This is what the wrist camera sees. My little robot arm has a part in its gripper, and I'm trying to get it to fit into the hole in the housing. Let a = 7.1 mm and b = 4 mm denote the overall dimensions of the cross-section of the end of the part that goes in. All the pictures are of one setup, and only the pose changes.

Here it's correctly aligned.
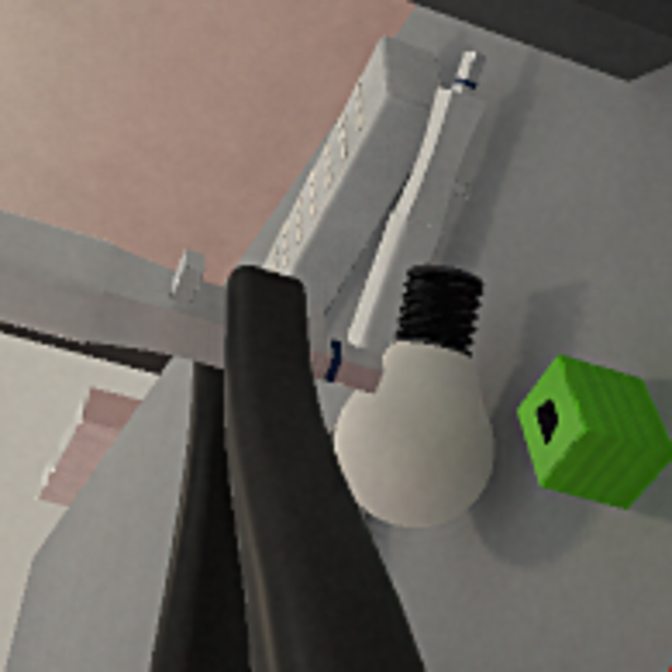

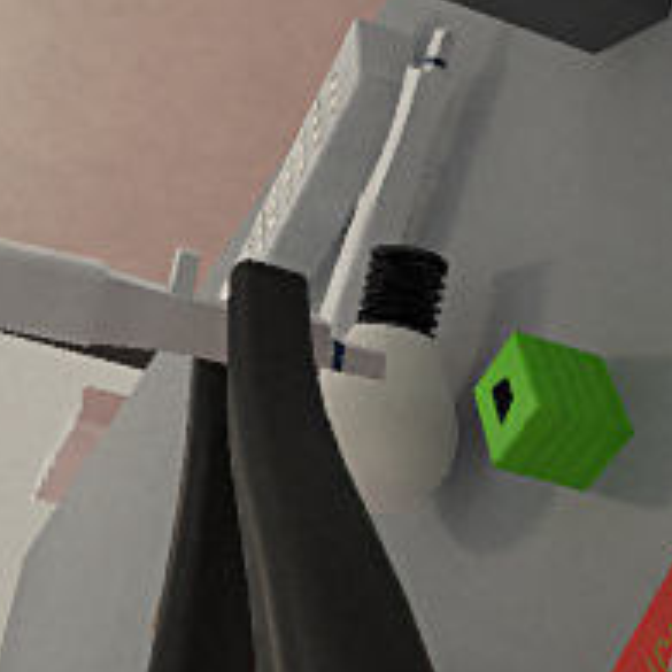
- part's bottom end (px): [379, 364]
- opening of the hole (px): [503, 397]
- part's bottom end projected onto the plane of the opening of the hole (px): [491, 395]

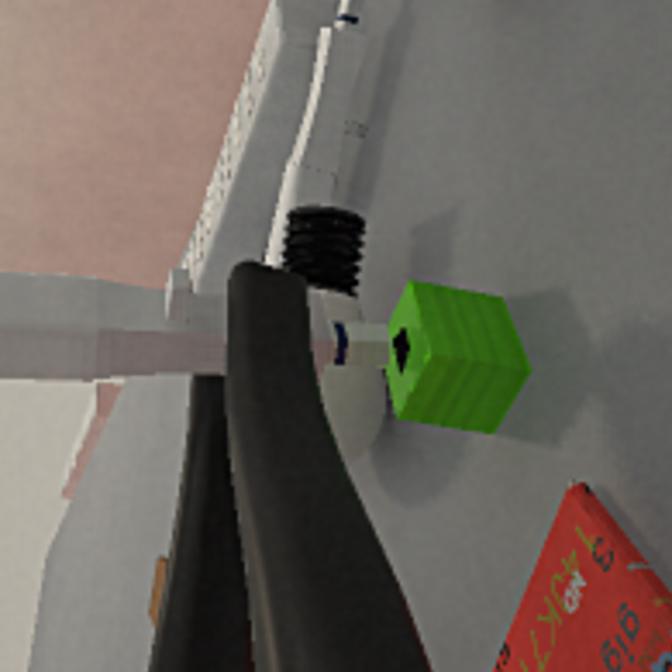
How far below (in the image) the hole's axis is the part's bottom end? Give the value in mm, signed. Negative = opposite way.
0
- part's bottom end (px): [385, 342]
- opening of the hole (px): [401, 347]
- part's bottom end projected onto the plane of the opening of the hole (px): [398, 344]

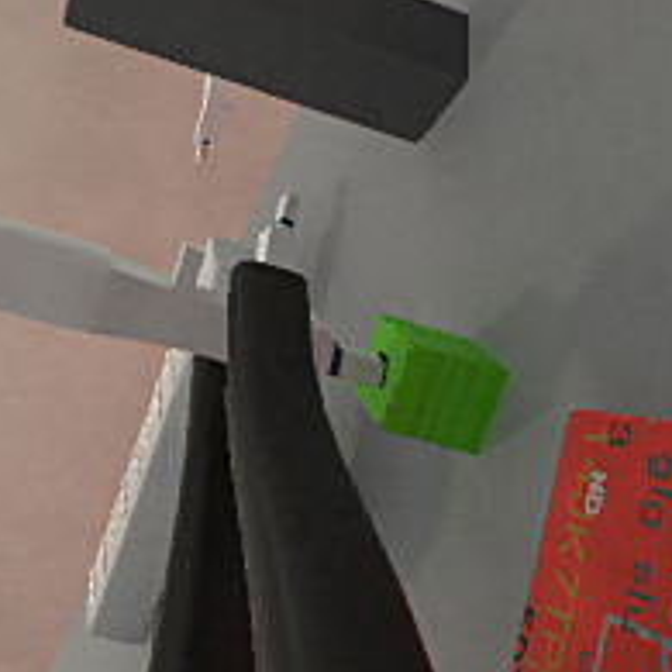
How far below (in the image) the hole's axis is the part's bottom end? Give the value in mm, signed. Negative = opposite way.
0
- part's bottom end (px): [377, 370]
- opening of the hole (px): [379, 368]
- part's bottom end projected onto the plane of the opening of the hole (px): [378, 371]

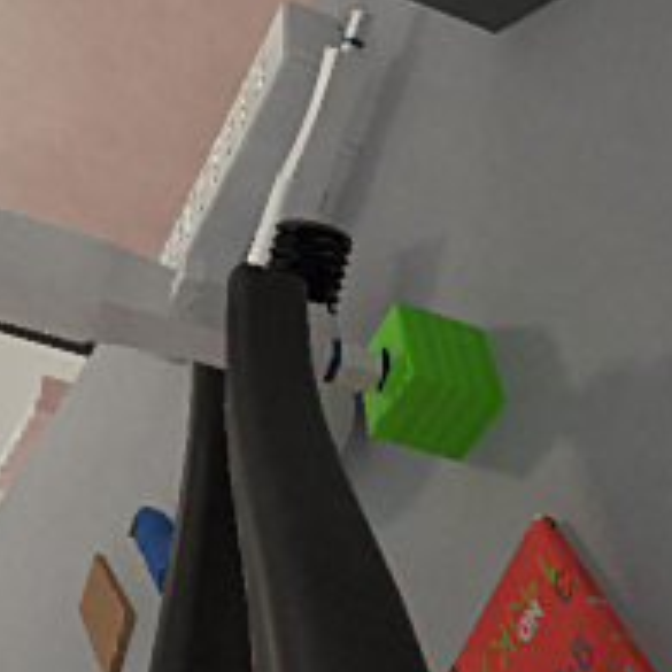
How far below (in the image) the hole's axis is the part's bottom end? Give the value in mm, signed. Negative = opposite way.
1
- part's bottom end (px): [377, 370]
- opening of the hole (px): [381, 366]
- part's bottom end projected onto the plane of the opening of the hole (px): [383, 372]

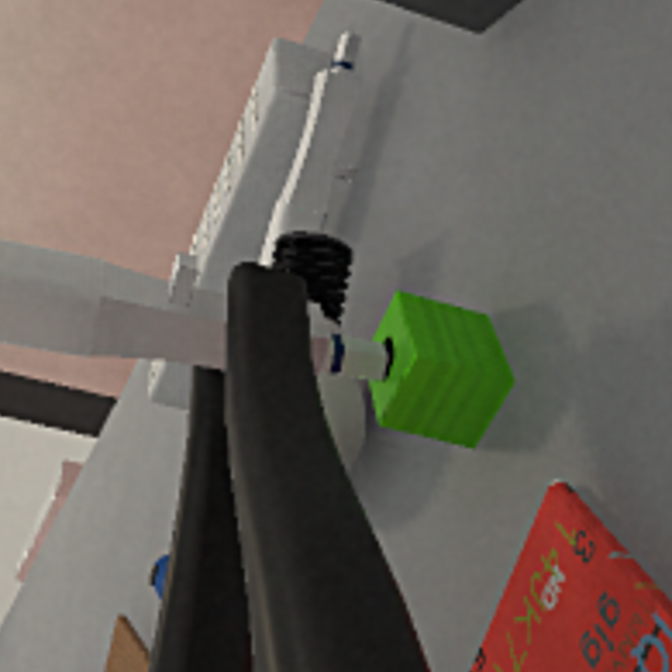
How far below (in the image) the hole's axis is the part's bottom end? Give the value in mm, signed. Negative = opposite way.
1
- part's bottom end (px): [381, 360]
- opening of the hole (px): [386, 355]
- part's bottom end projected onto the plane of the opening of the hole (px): [383, 360]

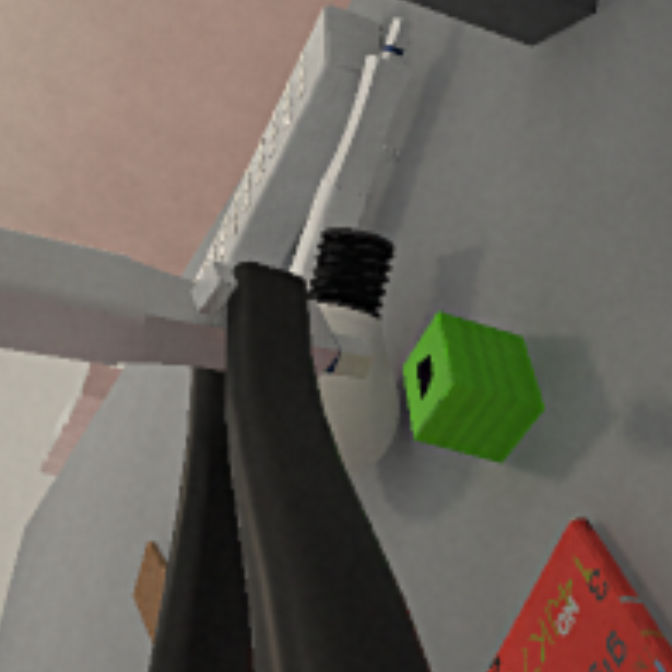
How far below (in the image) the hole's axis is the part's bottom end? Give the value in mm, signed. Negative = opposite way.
0
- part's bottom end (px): [363, 356]
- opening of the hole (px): [425, 374]
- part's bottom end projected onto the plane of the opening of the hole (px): [425, 373]

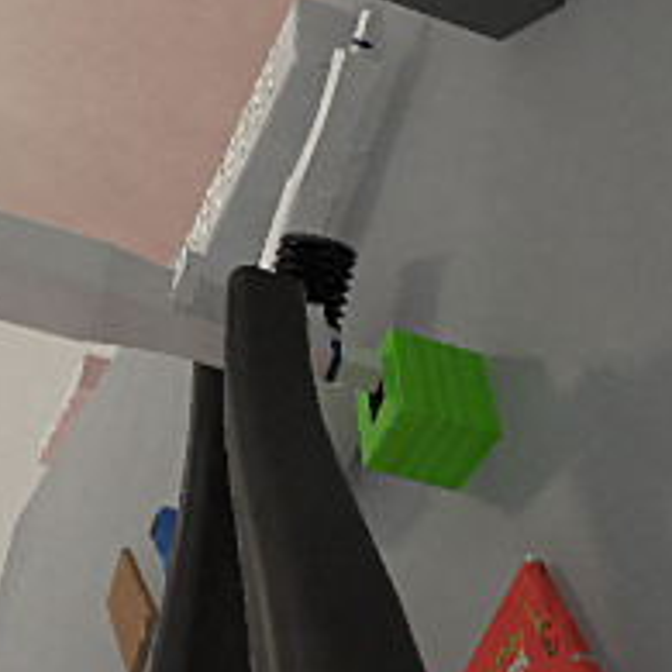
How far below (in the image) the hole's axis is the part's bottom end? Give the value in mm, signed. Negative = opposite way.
-4
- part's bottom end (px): [377, 370]
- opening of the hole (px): [375, 396]
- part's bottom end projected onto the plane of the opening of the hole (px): [378, 371]
